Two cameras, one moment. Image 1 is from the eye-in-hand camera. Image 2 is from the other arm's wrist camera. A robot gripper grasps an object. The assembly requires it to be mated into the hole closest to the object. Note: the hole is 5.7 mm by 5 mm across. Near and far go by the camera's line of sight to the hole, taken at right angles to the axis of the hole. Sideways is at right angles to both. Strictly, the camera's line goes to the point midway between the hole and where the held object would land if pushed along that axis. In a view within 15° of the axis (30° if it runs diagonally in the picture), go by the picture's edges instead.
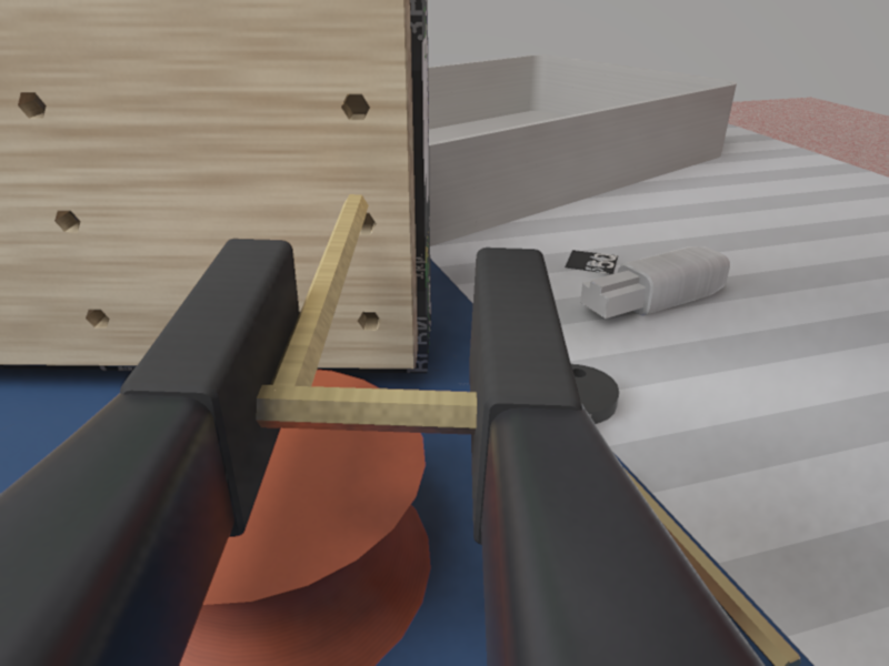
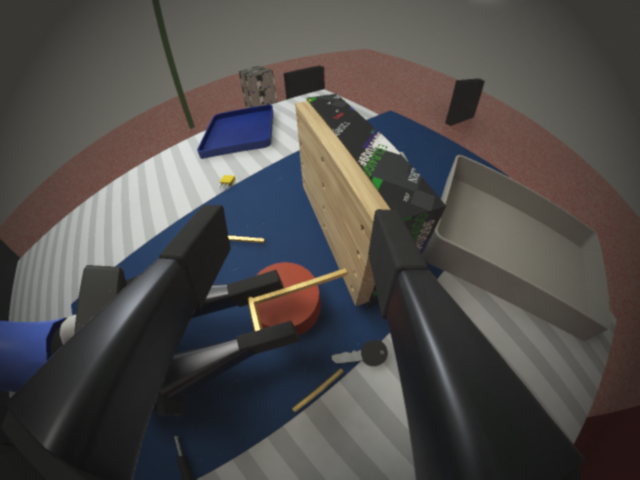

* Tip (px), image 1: (356, 204)
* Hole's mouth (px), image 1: (363, 223)
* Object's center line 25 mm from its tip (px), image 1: (336, 259)
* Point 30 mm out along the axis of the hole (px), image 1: (341, 285)
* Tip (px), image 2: (346, 271)
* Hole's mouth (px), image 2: (355, 273)
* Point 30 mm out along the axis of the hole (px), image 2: (312, 287)
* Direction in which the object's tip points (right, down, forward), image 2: [0.95, -0.30, 0.13]
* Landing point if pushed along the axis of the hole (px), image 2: (355, 268)
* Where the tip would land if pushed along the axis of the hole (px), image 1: (360, 194)
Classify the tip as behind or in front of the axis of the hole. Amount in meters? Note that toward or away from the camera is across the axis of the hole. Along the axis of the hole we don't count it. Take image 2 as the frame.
0.006 m in front
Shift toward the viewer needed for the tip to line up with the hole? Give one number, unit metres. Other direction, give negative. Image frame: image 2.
-0.006
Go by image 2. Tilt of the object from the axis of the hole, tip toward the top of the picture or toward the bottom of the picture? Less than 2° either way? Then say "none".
none
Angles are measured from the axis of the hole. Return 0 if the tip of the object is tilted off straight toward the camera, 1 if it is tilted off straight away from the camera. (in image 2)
0
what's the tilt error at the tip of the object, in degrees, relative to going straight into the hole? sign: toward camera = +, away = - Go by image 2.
+2°
